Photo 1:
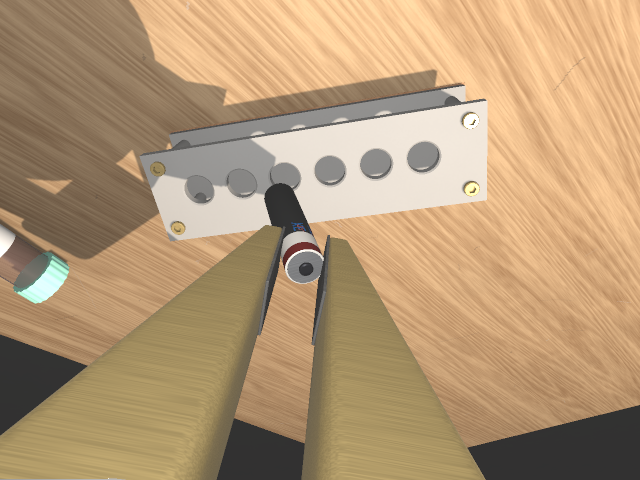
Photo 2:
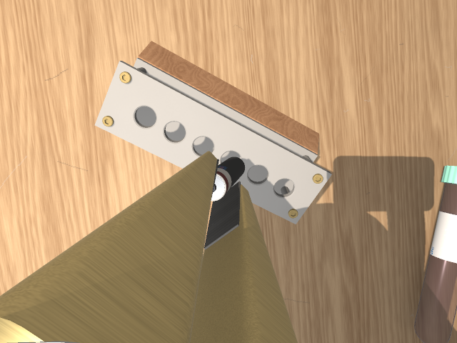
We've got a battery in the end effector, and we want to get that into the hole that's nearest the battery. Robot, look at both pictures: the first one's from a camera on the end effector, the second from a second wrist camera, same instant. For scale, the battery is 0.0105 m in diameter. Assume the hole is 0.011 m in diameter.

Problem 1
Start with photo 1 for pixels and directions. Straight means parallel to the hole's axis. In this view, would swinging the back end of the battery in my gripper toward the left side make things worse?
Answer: No
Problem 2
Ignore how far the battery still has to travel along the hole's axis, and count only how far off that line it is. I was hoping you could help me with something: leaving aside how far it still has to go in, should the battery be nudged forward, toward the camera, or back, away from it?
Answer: forward
